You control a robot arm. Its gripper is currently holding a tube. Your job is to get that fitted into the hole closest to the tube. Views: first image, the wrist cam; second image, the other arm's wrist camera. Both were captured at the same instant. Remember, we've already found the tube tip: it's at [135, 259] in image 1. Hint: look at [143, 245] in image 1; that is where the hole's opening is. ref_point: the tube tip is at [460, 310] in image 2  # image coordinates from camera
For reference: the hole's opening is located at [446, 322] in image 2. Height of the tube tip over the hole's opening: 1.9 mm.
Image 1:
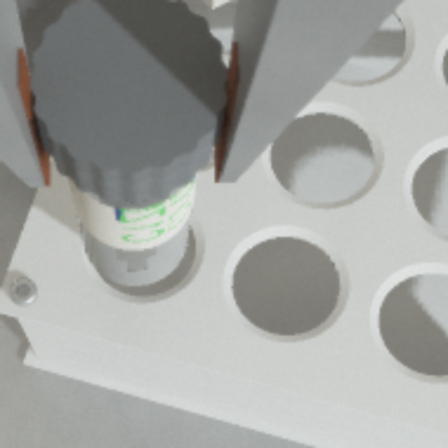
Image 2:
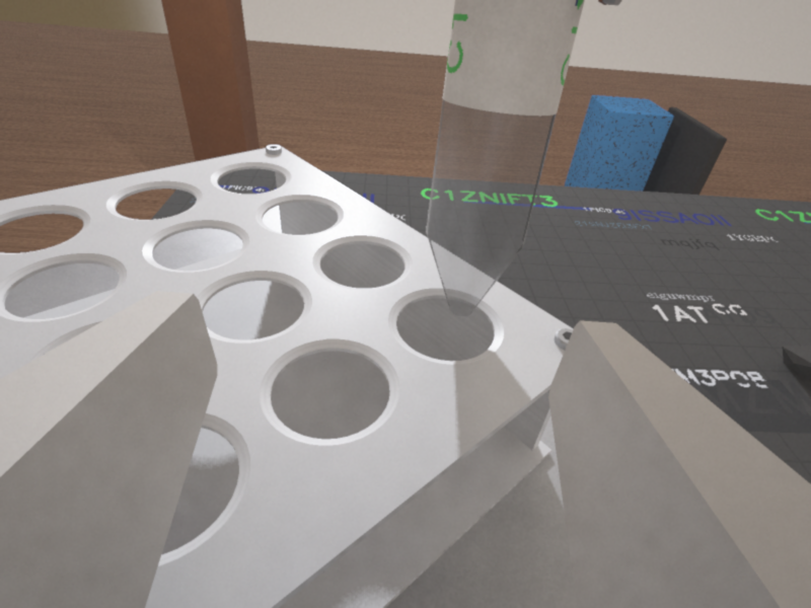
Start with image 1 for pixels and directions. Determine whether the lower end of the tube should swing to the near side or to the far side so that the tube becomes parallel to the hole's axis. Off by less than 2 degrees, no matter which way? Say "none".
Near side
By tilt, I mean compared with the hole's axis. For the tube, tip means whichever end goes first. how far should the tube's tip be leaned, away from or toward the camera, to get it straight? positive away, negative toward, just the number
-7°
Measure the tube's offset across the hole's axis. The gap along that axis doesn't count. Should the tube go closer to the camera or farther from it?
Farther
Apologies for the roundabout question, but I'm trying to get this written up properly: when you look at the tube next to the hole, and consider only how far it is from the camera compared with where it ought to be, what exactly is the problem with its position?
It's too close to the camera
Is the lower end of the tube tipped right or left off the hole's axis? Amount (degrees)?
Left, 2 degrees
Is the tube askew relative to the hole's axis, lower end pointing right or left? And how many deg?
Left, 2 degrees
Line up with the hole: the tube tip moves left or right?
Right
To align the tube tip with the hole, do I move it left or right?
Right
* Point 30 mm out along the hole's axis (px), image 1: [135, 188]
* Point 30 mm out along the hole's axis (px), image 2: [464, 211]
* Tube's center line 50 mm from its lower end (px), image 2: [501, 90]
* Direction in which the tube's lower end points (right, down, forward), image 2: [-0.10, 0.85, 0.51]
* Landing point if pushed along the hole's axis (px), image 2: [459, 316]
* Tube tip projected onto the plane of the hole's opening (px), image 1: [136, 262]
